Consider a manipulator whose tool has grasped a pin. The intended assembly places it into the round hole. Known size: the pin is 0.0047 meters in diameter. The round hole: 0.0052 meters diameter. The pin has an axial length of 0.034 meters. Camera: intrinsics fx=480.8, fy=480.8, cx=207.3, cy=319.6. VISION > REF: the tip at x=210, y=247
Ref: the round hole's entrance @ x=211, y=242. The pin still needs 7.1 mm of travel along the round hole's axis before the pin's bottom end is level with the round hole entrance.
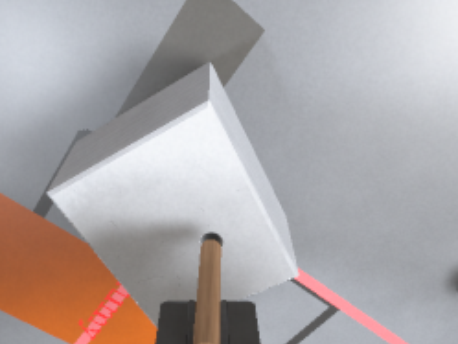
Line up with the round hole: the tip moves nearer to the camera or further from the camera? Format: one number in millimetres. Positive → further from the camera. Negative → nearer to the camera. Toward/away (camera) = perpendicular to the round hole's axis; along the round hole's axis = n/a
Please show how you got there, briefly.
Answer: Tip at x=210, y=247, round hole at x=211, y=242
Gap along the axis ≈ 7.1 mm
Pushed straight in, it lands at x=211, y=231
Its miss has a component of 10.8 px nearer to the camera
Scale that way ≈ 3.67 px/mm
Offset = 10.8 / 3.67 = 2.9 mm
Answer: 2.9
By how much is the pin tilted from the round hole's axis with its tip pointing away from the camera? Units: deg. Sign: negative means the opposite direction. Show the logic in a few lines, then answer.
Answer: Tip at x=210, y=247
30 mm back along its center line: x=206, y=339
If it were straight, that would be at x=209, y=339
The difference has a component of 0.2 px further from the camera
At about 4.13 px/mm, that's 0.2 / 4.13 = 0.0 mm
Its back end leans asin(0.0 / 30) = 0° that way
Answer: 0
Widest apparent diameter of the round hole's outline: 22 px
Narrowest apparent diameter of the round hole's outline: 19 px
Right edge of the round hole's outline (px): x=222, y=242
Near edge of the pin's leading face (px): x=211, y=238
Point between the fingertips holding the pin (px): x=207, y=307
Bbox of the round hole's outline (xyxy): [200, 232, 222, 251]
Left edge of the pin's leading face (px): x=200, y=247
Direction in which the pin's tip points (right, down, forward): [0.03, -0.66, 0.75]
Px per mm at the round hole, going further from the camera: 3.6
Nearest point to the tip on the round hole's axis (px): x=211, y=258
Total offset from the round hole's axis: 2.9 mm
